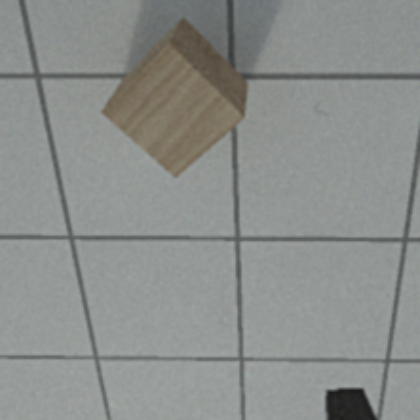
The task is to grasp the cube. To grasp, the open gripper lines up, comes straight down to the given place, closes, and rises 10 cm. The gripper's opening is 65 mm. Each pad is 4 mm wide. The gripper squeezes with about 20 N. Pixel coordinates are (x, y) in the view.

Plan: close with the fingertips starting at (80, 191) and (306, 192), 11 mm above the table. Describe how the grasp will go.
The fingers miss it, and close on air.
